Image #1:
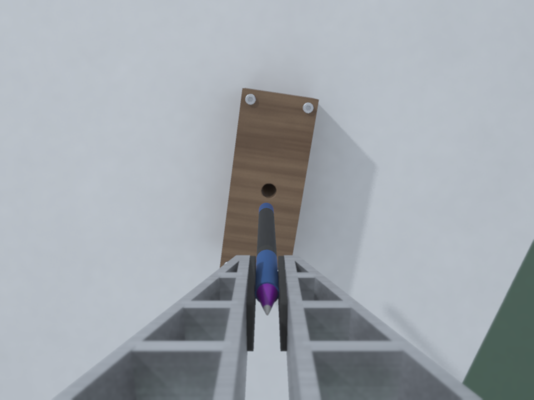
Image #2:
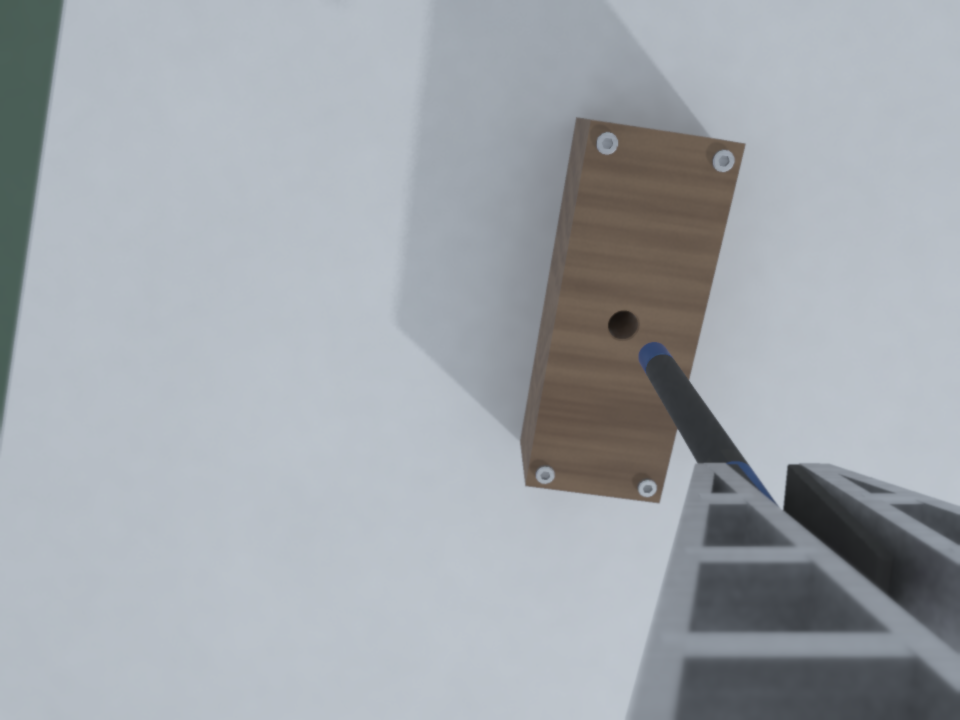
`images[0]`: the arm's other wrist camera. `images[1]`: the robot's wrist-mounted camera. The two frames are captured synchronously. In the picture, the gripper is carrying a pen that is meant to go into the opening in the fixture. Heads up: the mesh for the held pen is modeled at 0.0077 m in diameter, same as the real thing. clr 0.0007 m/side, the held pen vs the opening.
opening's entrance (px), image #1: [268, 190]
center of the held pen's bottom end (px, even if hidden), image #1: [266, 209]
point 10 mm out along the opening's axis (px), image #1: [269, 194]
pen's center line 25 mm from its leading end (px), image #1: [266, 223]
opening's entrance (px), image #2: [623, 325]
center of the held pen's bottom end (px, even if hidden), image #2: [652, 355]
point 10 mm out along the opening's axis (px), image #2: [629, 334]
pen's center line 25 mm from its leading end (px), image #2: [674, 389]
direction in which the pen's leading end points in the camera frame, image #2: [0.00, -0.32, 0.95]
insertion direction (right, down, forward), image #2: [0.00, -0.31, 0.95]
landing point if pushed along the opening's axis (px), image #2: [628, 319]
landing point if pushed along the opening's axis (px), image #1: [266, 193]

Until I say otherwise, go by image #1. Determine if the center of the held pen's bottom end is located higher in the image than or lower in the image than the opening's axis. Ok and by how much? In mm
lower, 1.8 mm

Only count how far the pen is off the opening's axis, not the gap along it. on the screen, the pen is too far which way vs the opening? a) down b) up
a

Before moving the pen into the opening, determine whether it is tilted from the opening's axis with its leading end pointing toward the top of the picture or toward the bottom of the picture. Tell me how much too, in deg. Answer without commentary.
0°

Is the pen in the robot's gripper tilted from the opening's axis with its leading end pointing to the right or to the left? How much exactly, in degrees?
0°
